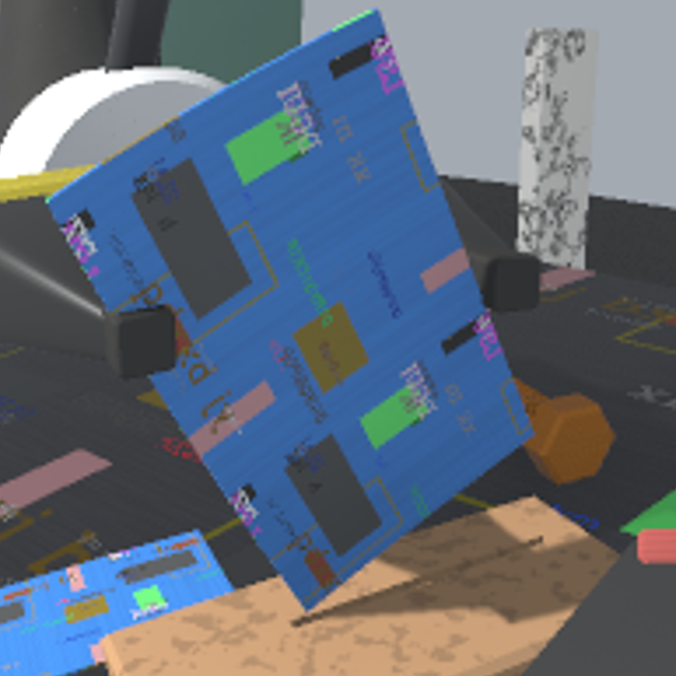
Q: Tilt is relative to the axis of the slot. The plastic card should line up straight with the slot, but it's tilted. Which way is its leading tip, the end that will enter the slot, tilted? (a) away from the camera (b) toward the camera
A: a
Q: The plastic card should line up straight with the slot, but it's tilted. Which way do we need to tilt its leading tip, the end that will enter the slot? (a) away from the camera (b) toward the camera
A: b
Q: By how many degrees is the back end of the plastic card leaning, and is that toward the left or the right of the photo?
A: 19°, toward the left.
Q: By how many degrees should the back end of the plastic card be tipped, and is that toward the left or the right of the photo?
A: 19°, toward the right.
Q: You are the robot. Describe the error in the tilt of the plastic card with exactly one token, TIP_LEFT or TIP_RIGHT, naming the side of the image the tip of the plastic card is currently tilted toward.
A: TIP_RIGHT
